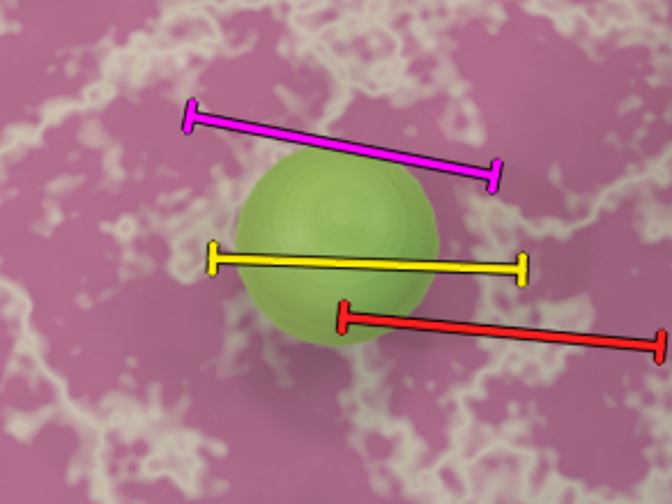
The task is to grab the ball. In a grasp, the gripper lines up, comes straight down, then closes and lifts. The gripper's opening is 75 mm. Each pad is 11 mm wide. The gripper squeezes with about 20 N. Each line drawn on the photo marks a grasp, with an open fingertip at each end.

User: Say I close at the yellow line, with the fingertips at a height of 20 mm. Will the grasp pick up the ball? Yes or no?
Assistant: Yes
